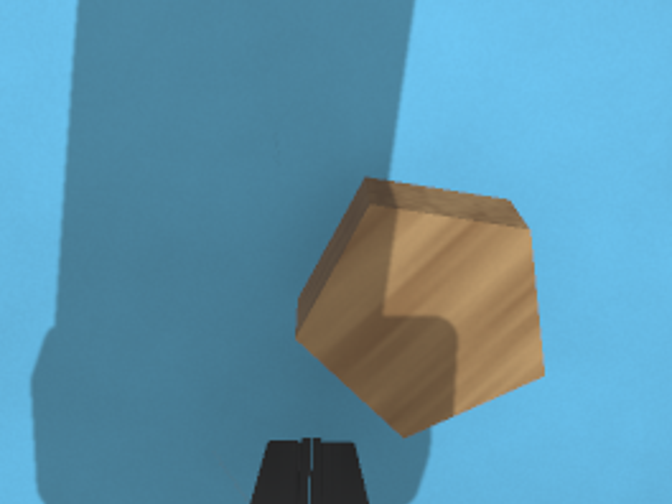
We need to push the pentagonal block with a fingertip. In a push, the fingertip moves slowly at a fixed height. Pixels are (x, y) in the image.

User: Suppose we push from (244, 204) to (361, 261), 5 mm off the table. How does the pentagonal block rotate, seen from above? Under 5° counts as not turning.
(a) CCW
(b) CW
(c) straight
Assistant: c

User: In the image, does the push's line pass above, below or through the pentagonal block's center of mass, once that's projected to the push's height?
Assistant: Through it

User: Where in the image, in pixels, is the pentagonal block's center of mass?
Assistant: (423, 299)
